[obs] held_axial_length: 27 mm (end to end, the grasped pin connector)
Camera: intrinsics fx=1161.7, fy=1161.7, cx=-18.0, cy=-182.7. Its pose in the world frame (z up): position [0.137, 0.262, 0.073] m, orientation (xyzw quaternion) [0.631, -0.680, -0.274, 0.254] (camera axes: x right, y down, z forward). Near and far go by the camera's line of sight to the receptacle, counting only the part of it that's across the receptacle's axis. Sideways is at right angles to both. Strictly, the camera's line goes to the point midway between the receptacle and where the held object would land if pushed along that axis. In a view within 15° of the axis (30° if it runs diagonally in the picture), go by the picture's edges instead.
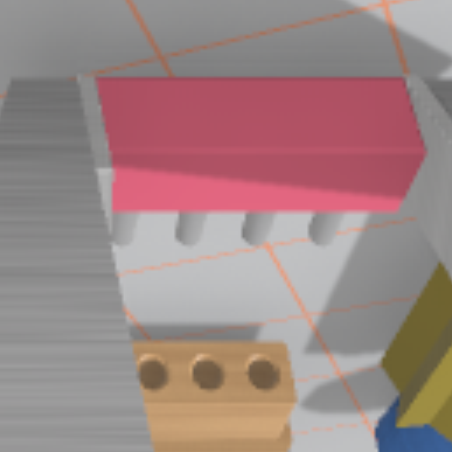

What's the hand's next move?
It's lined up and straight, so push it straight in.

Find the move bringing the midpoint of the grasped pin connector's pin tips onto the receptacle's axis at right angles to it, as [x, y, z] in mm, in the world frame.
[0.0, 0.0, 0.2]

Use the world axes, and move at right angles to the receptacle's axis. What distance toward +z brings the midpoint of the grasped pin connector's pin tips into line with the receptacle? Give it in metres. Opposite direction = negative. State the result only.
+0.0002

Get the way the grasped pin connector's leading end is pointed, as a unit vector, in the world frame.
[-1.00, 0.08, 0.00]

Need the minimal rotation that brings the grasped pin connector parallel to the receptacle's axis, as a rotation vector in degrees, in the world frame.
[0, 0, 0]

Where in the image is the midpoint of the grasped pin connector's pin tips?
[221, 234]

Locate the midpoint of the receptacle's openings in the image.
[180, 372]

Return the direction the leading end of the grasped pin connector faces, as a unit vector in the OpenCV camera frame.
[0.00, 0.72, 0.69]

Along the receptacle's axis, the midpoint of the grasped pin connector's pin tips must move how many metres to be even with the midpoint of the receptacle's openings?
0.0420 m

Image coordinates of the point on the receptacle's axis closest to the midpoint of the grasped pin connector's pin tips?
[221, 235]

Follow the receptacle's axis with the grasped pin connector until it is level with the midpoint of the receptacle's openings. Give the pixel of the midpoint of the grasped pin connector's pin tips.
[180, 370]
